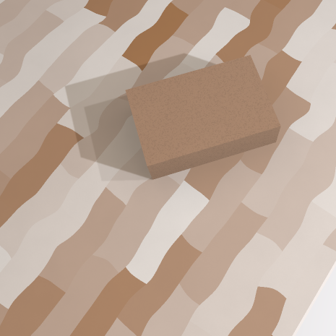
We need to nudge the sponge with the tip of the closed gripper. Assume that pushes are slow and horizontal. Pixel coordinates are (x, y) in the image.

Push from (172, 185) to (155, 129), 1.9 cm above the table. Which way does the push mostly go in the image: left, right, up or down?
up

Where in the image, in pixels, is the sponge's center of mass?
(202, 116)

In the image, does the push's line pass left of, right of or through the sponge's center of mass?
Left of it

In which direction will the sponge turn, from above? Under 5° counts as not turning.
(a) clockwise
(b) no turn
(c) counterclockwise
a
